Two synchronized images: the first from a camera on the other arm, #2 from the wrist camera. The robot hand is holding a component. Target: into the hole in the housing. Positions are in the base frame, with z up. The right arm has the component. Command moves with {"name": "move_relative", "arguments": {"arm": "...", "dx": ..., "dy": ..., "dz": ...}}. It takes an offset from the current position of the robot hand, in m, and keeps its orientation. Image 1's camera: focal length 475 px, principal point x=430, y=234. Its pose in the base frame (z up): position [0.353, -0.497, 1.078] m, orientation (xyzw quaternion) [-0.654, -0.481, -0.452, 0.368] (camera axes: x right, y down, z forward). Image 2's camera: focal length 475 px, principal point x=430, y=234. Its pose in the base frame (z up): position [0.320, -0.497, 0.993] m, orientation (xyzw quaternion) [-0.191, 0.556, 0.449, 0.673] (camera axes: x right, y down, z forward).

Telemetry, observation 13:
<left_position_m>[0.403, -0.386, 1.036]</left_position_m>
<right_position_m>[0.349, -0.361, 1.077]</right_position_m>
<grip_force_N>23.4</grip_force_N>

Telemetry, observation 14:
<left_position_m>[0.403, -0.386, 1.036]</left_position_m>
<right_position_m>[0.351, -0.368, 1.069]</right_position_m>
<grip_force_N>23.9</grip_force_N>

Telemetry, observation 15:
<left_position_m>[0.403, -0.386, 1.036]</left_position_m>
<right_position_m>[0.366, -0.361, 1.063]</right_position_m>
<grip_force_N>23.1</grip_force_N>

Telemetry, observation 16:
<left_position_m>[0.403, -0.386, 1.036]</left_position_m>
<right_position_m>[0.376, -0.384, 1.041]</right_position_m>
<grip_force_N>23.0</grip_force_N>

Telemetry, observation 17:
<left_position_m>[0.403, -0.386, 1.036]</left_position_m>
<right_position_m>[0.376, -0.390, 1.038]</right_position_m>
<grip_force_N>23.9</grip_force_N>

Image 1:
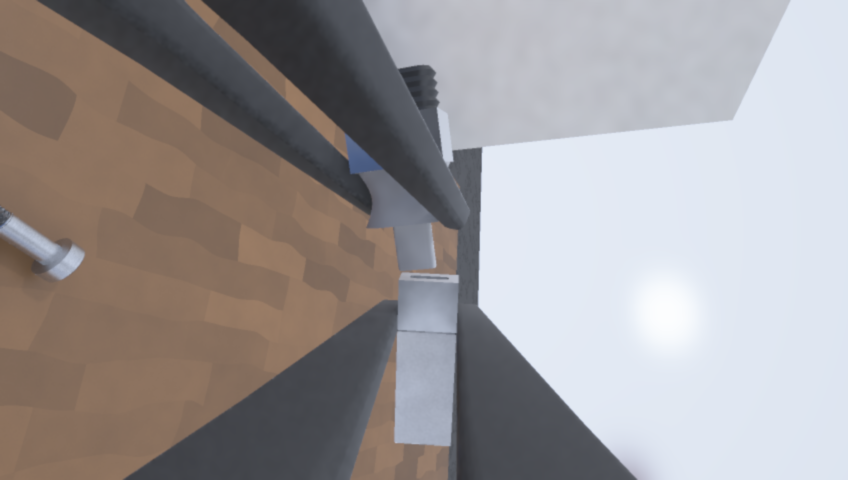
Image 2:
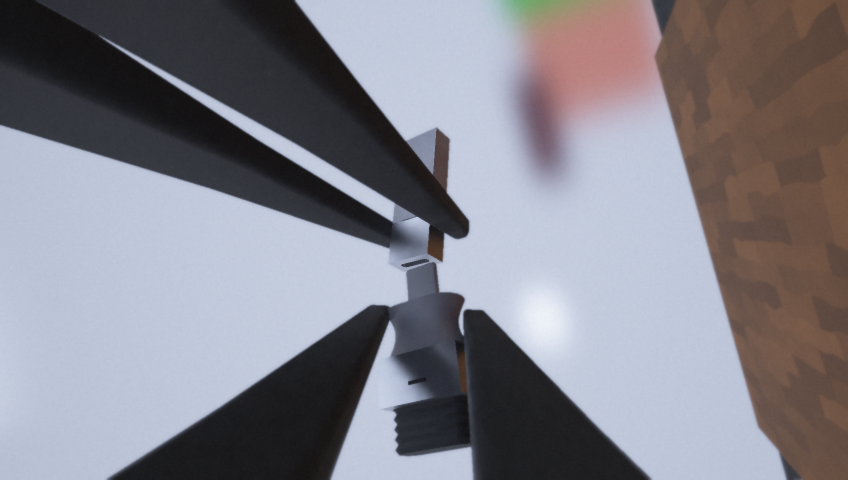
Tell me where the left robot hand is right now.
[0.403, -0.386, 1.036]
